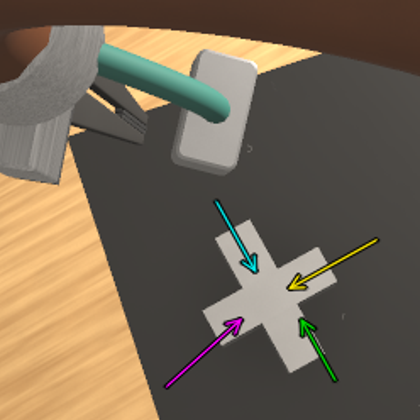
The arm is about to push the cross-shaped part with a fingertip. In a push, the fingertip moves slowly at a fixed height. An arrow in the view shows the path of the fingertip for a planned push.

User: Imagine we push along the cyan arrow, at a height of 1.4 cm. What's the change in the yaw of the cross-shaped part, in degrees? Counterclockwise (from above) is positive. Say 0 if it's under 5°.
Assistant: 0
